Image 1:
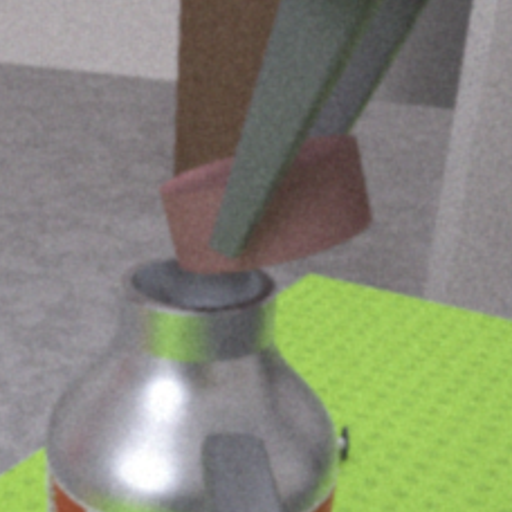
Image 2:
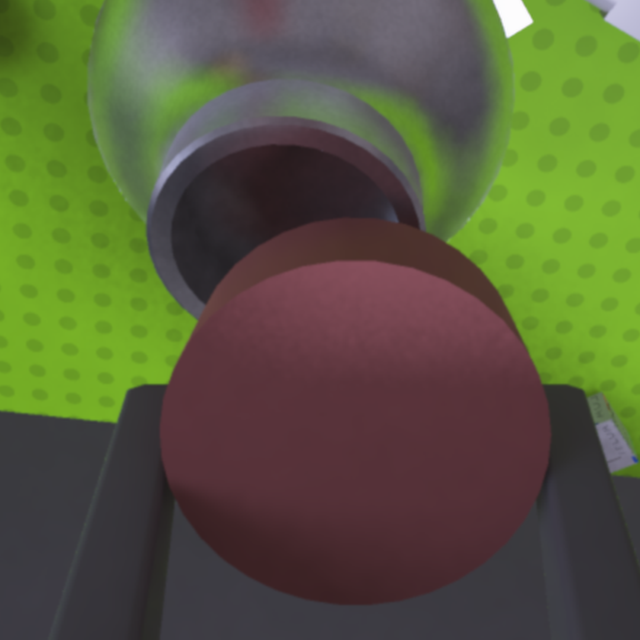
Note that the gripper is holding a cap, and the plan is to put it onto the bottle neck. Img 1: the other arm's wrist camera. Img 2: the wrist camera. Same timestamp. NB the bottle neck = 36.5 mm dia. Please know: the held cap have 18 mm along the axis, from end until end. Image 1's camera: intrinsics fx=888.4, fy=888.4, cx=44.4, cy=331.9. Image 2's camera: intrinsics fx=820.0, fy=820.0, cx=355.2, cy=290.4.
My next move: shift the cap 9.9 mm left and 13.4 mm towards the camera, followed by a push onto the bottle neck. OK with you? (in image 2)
Not yet. Swing the cap's tail end 17 degrees away from the camera, pivoting on its leading end. Then make that move, and guide it straight on.
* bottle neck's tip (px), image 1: x=196, y=281
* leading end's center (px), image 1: x=272, y=240
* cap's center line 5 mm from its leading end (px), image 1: x=267, y=219
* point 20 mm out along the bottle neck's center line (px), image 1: x=200, y=196
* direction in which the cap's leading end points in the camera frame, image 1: [0.28, 0.92, 0.26]
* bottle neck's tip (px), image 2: x=286, y=248
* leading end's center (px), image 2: x=356, y=376
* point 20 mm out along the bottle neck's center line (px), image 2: x=274, y=349
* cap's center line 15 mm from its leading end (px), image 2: x=355, y=433
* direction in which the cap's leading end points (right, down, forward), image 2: [0.01, -0.33, 0.94]
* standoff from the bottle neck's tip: 9.3 mm
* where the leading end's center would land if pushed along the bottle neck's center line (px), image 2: x=356, y=331
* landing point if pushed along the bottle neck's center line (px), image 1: x=269, y=278
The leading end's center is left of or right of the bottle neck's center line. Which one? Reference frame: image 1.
right
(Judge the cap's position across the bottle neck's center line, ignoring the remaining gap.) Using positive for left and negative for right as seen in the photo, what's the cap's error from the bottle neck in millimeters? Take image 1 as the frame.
-16.3 mm
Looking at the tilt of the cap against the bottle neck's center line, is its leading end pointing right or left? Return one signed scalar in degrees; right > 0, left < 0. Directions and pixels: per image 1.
17
